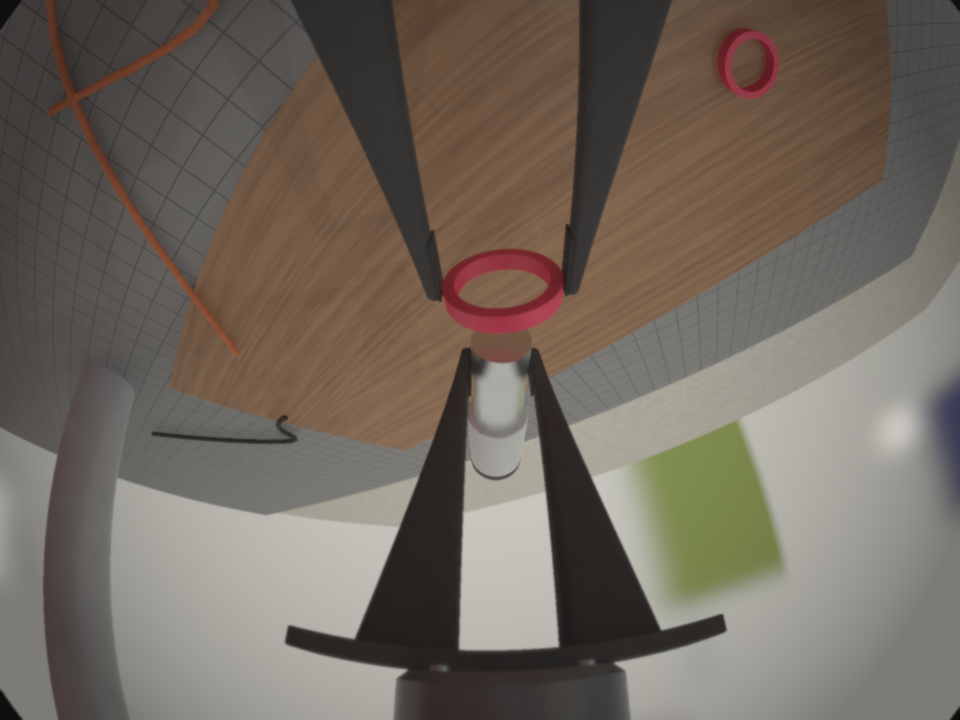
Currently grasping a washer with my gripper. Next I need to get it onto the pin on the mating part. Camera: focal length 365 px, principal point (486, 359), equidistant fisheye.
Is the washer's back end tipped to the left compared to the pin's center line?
Yes
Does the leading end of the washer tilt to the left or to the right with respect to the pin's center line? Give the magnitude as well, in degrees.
Right, 7°
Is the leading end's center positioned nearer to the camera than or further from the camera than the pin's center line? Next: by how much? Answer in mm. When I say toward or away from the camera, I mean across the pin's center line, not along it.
Nearer, 5 mm
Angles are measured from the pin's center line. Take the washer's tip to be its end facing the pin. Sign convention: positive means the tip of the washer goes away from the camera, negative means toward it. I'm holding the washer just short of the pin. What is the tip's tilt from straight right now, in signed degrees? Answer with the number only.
-3
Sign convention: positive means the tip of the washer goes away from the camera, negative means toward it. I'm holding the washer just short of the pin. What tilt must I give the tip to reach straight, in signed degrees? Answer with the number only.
3
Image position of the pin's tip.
(501, 339)
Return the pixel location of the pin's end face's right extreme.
(532, 341)
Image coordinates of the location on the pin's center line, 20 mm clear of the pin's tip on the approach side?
(503, 303)
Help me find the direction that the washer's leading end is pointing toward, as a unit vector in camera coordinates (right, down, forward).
[0.12, 0.69, 0.71]
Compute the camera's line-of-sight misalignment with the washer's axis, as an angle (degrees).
54°
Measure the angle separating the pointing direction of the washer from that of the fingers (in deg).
7°
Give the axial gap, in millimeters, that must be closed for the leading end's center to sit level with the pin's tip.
29 mm
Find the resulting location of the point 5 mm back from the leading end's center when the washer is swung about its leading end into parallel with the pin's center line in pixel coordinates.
(504, 283)
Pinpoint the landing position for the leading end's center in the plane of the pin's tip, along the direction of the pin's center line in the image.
(501, 349)
